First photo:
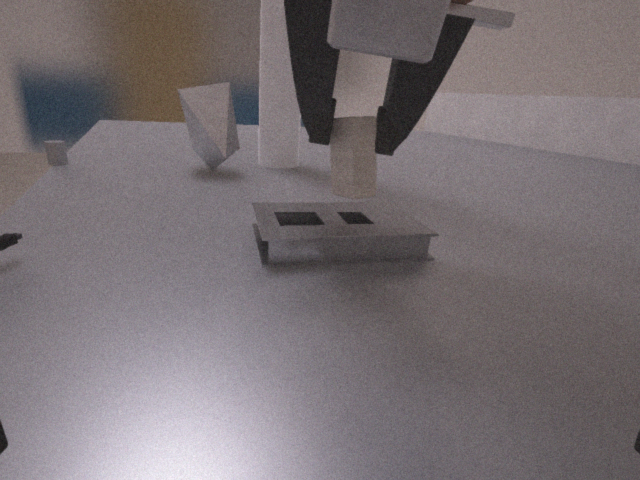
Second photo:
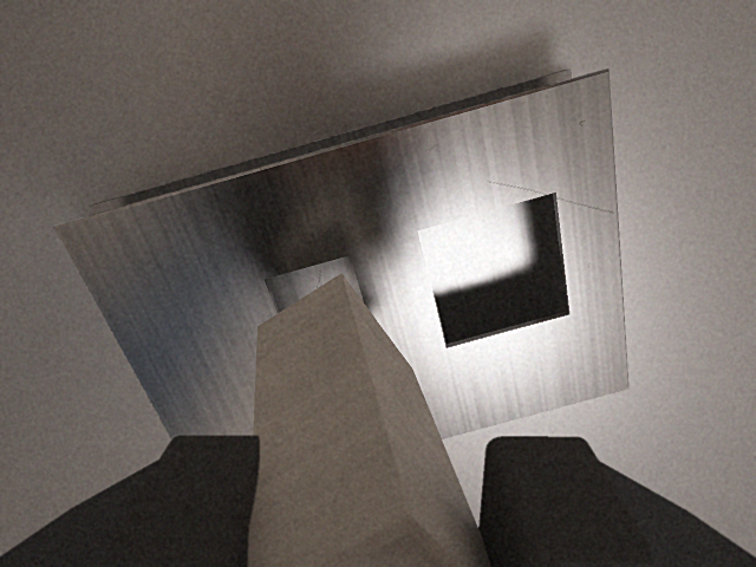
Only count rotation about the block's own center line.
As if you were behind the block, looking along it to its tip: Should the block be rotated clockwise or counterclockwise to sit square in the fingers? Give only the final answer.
Clockwise
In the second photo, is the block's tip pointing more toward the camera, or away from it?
Away
